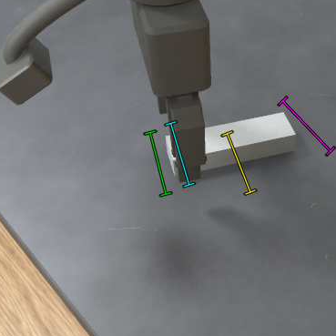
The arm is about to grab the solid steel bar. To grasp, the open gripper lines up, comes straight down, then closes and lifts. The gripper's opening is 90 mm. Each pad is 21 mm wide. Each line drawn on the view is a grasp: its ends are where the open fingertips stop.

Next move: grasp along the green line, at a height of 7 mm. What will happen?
The fingers miss it, and close on air.
